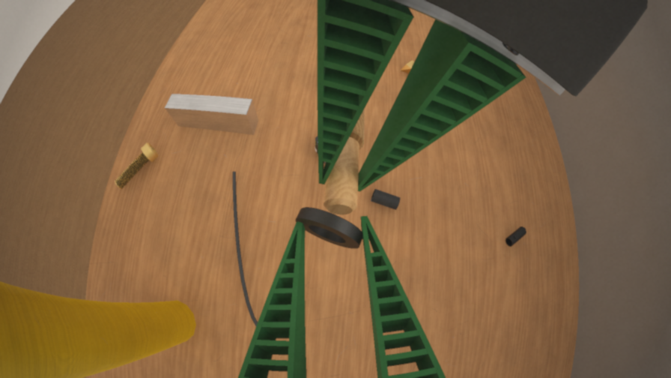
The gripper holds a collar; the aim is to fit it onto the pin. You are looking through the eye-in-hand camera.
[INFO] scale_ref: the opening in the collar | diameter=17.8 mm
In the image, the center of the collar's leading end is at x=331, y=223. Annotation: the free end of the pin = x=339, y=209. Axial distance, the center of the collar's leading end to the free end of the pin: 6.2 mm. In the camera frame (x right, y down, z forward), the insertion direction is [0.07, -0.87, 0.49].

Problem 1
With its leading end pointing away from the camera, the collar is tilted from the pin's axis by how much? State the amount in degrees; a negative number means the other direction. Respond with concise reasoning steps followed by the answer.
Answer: If it were straight, the collar would be seen about 69° from end-on
It's seen about 75° from end-on
Its rear end leans 75 - 69 = 6° away from the camera, so its leading end points towards the camera
Final answer: -6
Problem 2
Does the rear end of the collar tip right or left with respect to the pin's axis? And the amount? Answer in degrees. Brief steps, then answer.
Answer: Leading end at x=331, y=223
10 mm back along its center line: x=322, y=243
If it were straight, that would be at x=329, y=245
The difference has a component of 7.0 px left
At about 2.31 px/mm, that's 7.0 / 2.31 = 3.0 mm
Its rear end leans asin(3.0 / 10) = 17° that way, so its leading end points right
Final answer: left, 17 deg
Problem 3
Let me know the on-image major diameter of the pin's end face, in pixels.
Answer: 25 px
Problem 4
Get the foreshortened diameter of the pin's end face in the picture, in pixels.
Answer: 10 px
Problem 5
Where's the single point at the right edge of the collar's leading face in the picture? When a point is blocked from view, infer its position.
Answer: x=363, y=236
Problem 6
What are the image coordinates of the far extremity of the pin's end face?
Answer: x=339, y=214
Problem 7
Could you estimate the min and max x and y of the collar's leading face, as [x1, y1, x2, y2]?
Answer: [300, 206, 363, 238]
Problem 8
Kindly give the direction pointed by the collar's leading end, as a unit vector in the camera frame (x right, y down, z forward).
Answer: [0.37, -0.84, 0.38]
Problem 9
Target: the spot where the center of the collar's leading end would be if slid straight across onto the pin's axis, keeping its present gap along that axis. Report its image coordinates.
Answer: x=338, y=222
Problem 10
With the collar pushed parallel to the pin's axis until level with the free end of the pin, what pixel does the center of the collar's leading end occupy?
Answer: x=332, y=210
